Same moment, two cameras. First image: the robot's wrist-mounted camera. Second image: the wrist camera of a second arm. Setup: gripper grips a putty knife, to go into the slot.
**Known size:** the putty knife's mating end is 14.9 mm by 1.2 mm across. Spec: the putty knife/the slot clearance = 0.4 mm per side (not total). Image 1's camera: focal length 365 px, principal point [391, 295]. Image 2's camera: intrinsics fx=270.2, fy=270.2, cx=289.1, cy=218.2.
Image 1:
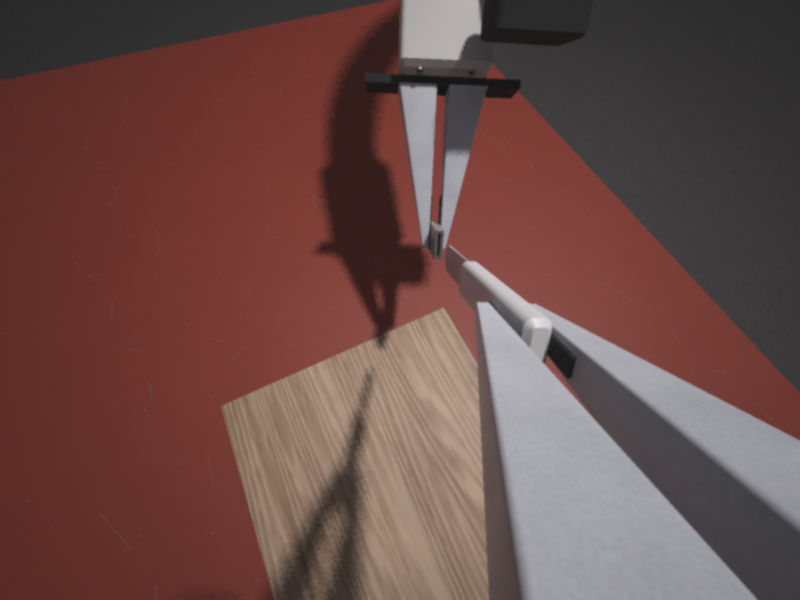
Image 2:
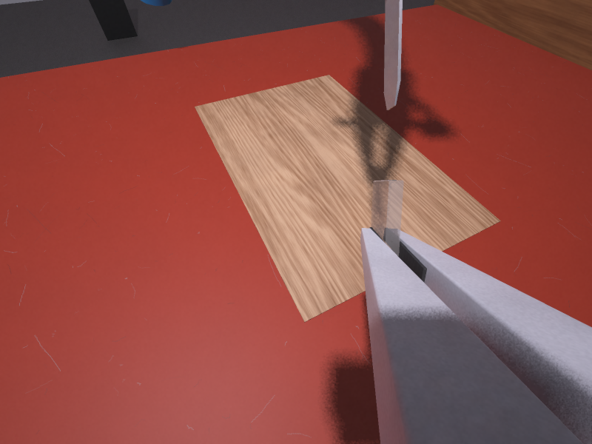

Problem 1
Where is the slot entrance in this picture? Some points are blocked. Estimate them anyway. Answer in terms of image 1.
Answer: [438, 245]
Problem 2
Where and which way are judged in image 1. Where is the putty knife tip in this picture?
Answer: [445, 255]
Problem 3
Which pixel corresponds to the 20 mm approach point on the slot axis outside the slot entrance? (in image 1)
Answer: [443, 251]
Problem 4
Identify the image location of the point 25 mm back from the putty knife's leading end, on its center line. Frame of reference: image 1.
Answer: [455, 265]
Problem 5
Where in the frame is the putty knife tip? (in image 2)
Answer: [391, 107]
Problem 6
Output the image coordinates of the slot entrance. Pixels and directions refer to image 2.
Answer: [387, 180]
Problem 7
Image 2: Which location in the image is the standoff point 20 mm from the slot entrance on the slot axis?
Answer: [390, 132]
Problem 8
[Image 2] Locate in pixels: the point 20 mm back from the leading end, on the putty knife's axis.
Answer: [392, 55]
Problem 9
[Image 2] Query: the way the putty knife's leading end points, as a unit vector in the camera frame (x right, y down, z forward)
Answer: [0.04, 0.99, 0.15]
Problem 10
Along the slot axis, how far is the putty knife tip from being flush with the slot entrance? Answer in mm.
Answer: 30 mm
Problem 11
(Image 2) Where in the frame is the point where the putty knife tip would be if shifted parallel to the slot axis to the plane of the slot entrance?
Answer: [386, 180]
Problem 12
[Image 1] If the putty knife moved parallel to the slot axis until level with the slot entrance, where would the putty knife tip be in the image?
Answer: [439, 245]
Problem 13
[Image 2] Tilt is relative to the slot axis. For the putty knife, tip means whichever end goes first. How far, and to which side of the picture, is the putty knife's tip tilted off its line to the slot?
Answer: 2° to the right
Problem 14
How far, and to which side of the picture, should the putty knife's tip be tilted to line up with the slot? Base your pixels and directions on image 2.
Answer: 2° to the left
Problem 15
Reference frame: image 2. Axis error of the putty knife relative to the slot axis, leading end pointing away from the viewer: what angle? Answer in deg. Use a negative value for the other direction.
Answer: 3
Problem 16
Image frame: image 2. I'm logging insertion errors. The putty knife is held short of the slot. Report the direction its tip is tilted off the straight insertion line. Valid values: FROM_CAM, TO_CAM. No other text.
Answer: FROM_CAM
